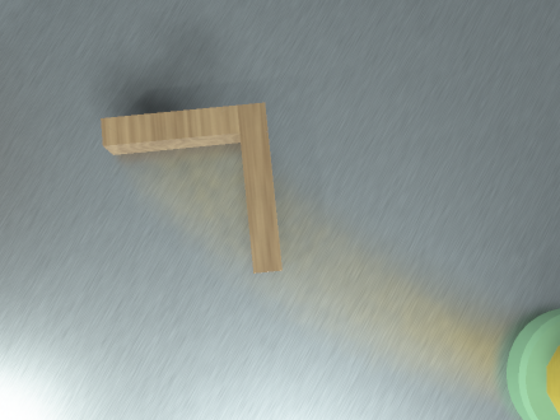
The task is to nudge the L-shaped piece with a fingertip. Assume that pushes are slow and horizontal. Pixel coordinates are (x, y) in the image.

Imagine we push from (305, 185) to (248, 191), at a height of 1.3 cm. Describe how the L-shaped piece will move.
It slides, and turns clockwise by about 15° (seen from above).
